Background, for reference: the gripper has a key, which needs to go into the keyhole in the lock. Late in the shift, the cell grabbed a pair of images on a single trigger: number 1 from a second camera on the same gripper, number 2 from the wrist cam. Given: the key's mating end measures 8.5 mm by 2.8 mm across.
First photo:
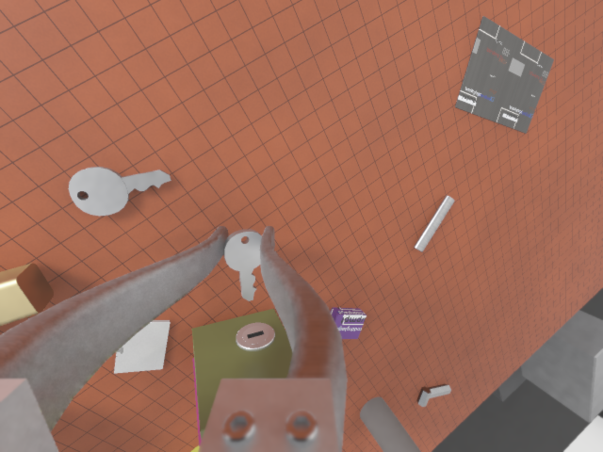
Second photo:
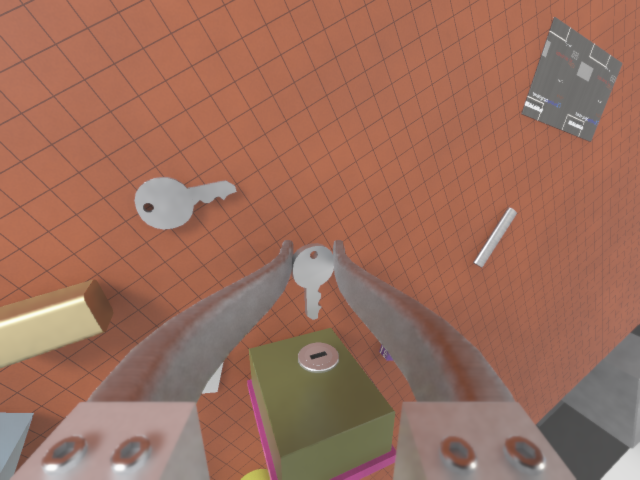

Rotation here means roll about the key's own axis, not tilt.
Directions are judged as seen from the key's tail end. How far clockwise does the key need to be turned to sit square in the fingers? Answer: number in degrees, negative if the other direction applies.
25
